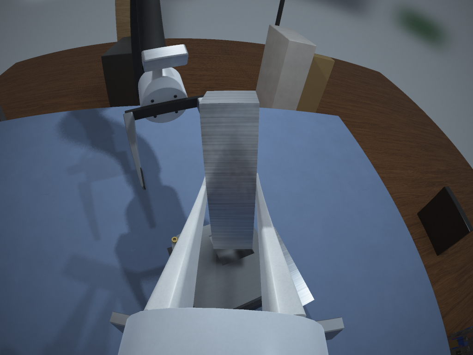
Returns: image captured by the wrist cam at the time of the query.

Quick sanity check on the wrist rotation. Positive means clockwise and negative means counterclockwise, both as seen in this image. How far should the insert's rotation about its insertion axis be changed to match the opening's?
-27°
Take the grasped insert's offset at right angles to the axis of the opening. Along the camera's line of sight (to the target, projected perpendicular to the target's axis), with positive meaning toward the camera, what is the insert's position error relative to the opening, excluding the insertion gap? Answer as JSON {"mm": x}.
{"mm": -1.9}
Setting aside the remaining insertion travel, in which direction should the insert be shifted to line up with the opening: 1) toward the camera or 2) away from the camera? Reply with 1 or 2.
1
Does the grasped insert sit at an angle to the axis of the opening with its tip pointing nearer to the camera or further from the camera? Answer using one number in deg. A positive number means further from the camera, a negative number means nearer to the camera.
-13
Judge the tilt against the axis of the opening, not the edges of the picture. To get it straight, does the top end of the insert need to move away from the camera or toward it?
Toward
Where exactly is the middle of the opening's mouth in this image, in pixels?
[231, 244]
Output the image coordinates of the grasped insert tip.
[233, 234]
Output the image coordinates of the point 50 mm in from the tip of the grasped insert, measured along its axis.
[232, 193]
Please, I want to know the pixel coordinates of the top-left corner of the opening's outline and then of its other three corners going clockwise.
[208, 235], [239, 225], [254, 253], [222, 265]
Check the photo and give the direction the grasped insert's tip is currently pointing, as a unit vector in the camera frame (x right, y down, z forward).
[0.01, 0.83, 0.56]
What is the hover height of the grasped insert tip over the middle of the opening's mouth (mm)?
18.2 mm
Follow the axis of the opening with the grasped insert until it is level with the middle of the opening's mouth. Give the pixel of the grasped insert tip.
[231, 242]
